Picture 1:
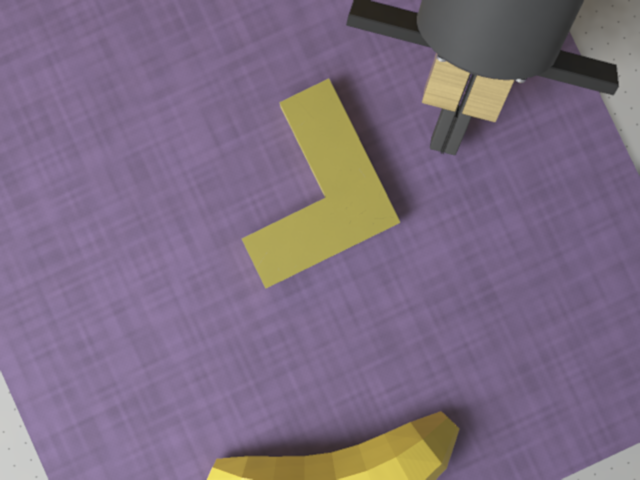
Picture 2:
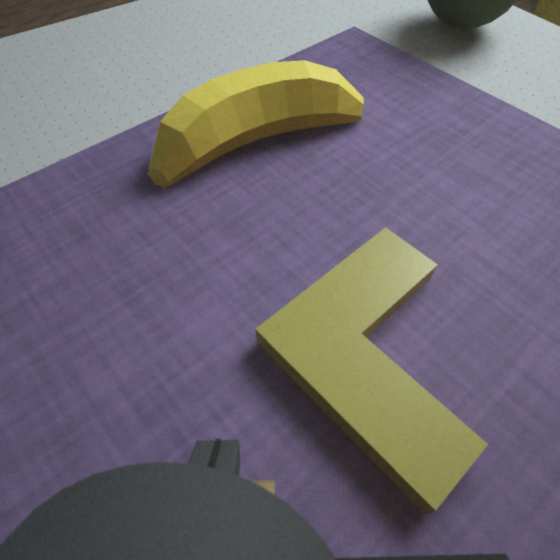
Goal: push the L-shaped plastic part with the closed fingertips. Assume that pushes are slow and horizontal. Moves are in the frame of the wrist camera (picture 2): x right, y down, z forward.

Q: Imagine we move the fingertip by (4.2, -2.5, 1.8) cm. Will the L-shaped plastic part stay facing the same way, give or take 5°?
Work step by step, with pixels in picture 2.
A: The push goes from (218, 453) to (341, 363).
In picture 2, it goes mostly right.
The center of mass is at (365, 345).
The push's line passes through the center of mass.
Pushing right, through the center of mass, slides it with almost no turn.
Answer: Yes.
